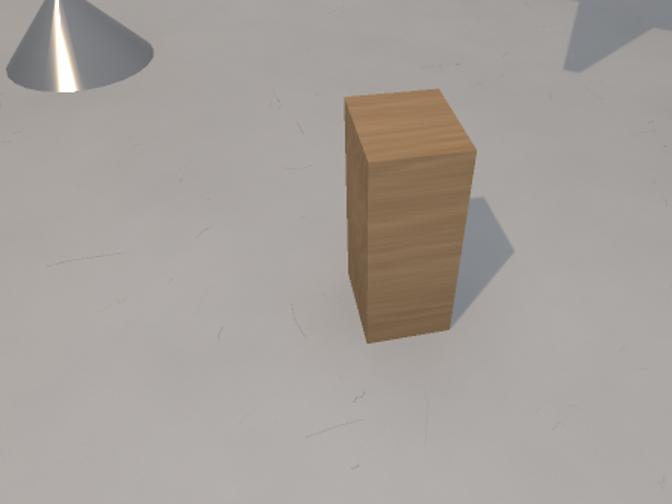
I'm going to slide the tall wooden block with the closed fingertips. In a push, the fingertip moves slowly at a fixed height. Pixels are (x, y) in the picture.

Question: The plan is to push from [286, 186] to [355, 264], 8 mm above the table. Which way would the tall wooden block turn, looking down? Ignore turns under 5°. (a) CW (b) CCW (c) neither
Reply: b
